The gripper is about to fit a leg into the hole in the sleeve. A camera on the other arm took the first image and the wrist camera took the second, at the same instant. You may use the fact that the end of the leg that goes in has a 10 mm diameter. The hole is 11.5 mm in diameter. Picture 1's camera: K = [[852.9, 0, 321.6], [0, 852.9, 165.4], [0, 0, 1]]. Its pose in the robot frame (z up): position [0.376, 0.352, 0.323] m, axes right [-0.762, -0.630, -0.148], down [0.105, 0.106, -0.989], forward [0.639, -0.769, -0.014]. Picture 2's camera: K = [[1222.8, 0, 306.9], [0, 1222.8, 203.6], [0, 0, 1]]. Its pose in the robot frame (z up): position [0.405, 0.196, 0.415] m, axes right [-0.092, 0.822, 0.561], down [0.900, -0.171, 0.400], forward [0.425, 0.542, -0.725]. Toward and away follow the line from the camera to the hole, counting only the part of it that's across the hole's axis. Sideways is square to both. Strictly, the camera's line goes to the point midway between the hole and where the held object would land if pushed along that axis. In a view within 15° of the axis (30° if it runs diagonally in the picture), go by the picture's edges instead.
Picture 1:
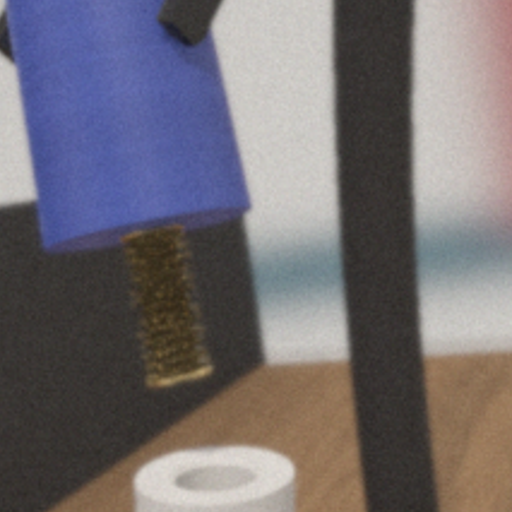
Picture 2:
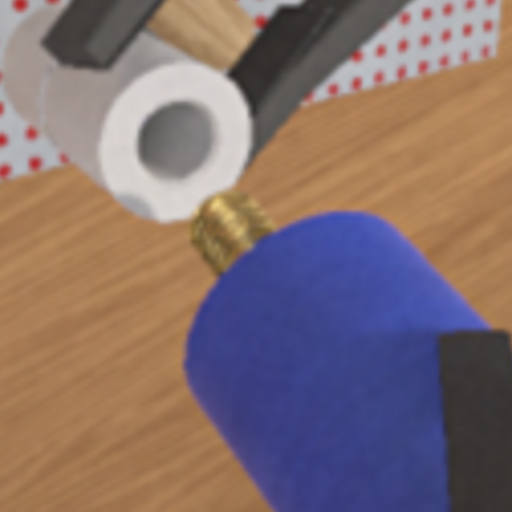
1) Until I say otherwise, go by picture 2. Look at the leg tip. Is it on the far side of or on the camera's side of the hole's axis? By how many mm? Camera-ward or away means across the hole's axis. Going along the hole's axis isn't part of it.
4.6 mm to the far side
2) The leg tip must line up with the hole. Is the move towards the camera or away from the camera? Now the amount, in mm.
4.6 mm towards
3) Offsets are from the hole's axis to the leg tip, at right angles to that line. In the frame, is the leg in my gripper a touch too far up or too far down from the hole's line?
down
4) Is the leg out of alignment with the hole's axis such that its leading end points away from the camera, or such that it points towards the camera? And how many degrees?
9.7° towards
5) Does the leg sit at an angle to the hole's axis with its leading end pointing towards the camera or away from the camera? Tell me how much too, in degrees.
9.7° towards
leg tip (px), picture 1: (180, 378)
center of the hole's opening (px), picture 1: (215, 473)
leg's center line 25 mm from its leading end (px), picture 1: (148, 211)
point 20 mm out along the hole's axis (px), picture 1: (212, 332)
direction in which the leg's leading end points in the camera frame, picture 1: [0.21, 0.97, -0.12]
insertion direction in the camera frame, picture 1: [0.02, 1.00, 0.01]
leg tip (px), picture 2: (220, 219)
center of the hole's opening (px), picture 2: (177, 143)
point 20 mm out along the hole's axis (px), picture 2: (244, 189)
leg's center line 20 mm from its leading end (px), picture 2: (294, 310)
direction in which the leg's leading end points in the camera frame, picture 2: [-0.49, -0.53, 0.69]
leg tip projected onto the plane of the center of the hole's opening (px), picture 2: (180, 189)
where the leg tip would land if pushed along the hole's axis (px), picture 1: (182, 464)
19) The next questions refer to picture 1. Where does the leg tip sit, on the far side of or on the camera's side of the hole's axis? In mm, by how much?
4.7 mm to the far side
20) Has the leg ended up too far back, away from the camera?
Yes
